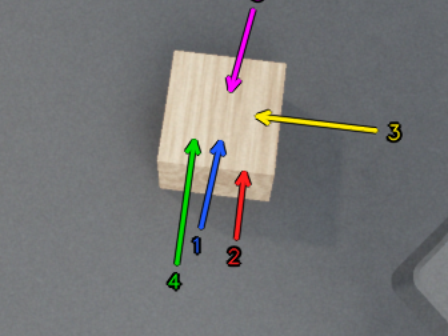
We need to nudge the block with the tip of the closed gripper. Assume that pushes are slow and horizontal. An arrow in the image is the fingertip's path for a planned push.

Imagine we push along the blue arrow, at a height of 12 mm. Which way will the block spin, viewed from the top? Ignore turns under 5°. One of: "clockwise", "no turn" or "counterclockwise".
no turn
